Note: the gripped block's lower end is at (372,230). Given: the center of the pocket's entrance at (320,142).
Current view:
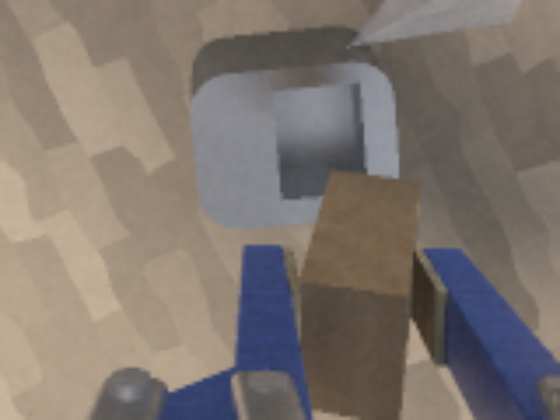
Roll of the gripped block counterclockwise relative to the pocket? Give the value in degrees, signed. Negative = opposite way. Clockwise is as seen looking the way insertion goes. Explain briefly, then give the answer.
Across its tip, its midline runs from (329,224) to (417,237)
Matched to the pocket, that would run from (329,229) to (417,232)
So it's rolled about 7° clockwise
=> -7
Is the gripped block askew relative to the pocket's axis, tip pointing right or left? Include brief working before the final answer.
Tip at (372,230)
30 mm back along its center line: (353,336)
If it were straight, that would be at (406,328)
The difference has a component of 53.5 px left
At about 6.66 px/mm, that's 53.5 / 6.66 = 8.0 mm
Its tail end leans asin(8.0 / 30) = 15° that way, so its tip points right
=> Right
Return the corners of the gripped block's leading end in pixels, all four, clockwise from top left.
(331,169), (421,180), (413,291), (326,278)
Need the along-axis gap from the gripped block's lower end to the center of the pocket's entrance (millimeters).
44.4 mm
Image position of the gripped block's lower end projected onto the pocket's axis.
(349,241)
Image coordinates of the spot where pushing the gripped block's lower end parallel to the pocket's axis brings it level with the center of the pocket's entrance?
(339,133)
